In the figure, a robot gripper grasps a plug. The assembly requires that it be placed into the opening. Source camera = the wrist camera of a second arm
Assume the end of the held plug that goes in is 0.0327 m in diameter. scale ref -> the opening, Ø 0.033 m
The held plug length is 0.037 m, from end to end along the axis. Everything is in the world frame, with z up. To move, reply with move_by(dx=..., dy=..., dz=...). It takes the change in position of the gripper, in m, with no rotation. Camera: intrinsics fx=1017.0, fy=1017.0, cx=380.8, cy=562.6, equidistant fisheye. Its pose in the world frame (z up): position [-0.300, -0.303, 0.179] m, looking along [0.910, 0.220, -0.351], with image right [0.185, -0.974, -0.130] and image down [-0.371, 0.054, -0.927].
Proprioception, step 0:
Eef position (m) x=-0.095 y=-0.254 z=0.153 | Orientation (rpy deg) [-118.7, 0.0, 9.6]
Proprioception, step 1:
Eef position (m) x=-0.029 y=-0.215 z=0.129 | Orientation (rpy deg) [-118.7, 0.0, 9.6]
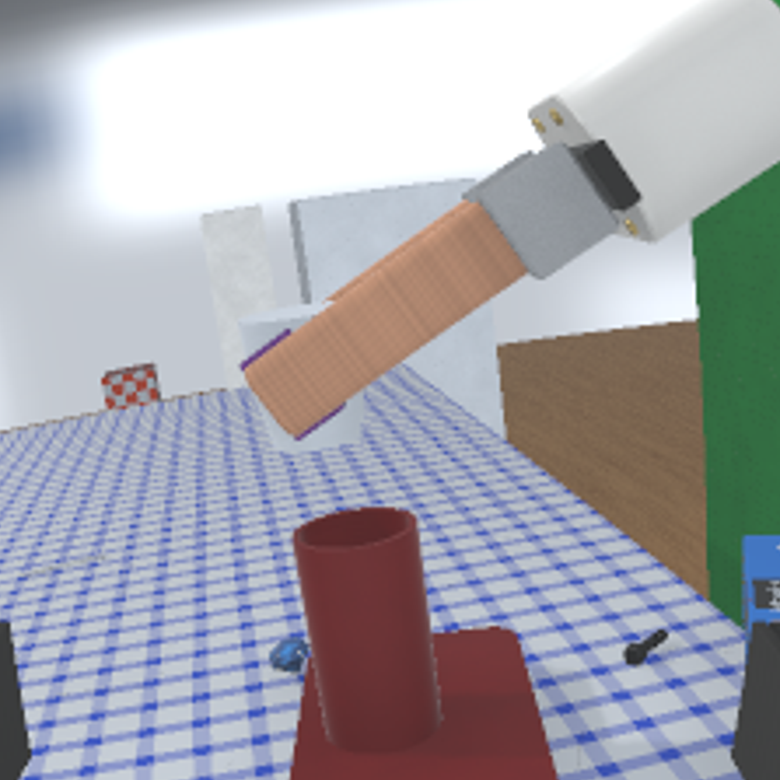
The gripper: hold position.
move_by(dx=0.000, dy=0.000, dz=0.000)
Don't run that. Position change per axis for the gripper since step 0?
x=0.066 y=0.039 z=-0.024
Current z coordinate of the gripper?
0.129
